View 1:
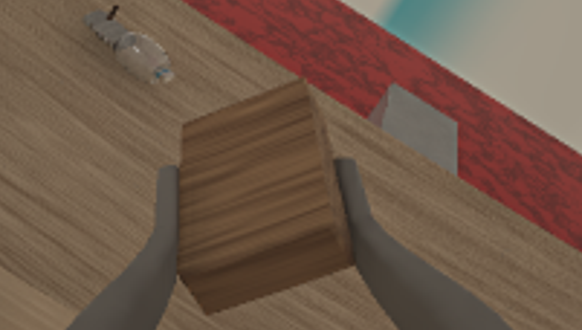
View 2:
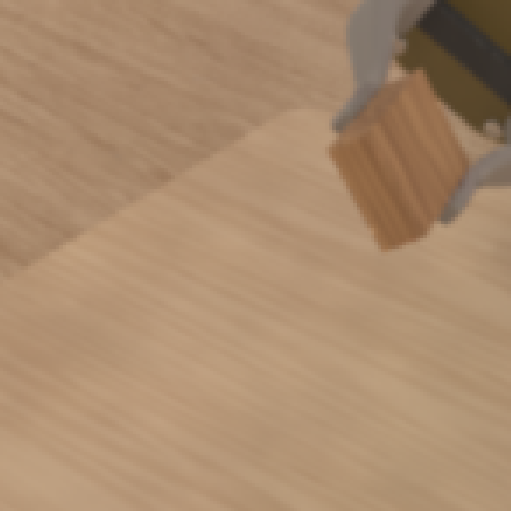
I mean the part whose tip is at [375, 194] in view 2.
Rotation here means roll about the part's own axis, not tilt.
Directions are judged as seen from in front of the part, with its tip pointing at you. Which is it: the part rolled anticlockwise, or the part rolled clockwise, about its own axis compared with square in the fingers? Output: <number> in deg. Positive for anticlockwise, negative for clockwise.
-23

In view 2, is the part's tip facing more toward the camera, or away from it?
toward
